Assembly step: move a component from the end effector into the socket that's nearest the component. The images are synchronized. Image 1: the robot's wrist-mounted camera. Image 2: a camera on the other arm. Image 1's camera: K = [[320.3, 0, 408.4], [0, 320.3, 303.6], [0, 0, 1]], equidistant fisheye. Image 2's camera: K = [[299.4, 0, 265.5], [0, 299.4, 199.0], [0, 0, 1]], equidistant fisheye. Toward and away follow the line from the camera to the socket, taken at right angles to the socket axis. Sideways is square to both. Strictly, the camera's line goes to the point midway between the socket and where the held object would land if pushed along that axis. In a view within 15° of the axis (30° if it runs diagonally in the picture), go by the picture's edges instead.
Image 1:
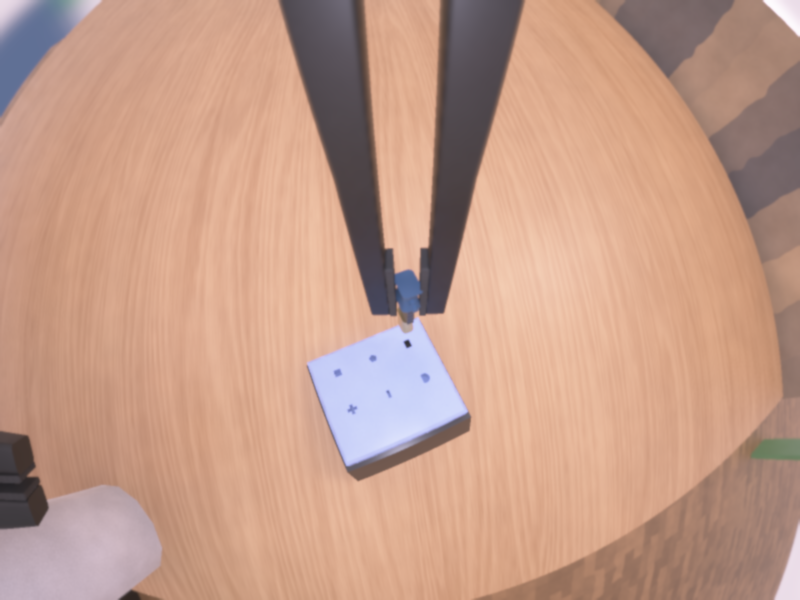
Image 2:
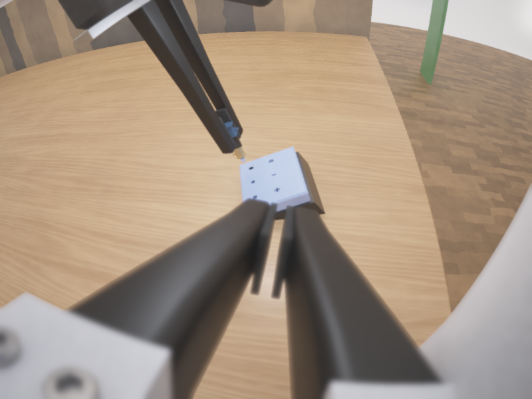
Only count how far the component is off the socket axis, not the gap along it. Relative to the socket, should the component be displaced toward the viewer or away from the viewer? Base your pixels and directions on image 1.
Toward the viewer
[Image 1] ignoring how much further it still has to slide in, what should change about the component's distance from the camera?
make it closer
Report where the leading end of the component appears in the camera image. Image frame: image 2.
(243, 161)
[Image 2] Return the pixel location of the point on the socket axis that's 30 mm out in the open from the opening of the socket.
(237, 141)
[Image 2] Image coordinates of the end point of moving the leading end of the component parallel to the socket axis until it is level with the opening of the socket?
(248, 169)
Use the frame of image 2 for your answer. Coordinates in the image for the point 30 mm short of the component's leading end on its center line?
(229, 132)
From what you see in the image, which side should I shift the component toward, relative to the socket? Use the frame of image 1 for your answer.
The right
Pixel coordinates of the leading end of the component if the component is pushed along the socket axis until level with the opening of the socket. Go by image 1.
(405, 338)
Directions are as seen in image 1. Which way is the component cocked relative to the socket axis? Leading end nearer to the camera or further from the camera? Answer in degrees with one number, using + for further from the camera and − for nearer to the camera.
0
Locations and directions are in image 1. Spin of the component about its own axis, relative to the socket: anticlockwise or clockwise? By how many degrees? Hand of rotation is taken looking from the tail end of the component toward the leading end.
Can't tell exactly from this view: somewhere between 18° clockwise and 13° anticlockwise. I'd look again from closer, or from another side.
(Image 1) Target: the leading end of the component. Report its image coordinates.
(405, 329)
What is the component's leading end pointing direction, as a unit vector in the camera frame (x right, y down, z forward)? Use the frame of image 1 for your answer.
[-0.03, 0.48, 0.88]
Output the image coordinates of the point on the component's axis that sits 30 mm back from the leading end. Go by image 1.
(407, 294)
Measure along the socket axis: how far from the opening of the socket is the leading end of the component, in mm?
9.8 mm
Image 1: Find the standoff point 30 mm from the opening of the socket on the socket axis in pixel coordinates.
(407, 313)
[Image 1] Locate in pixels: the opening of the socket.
(407, 343)
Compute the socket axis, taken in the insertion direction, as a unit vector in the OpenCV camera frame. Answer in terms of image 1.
[0.00, 0.48, 0.88]
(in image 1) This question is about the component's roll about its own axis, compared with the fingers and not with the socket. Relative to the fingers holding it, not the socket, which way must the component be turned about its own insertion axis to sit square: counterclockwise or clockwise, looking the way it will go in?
Clockwise
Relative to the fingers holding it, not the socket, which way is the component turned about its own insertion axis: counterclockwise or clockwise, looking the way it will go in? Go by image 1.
Counterclockwise
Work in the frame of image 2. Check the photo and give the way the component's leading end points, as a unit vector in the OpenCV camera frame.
[0.31, 0.64, 0.70]
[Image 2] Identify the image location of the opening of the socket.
(251, 168)
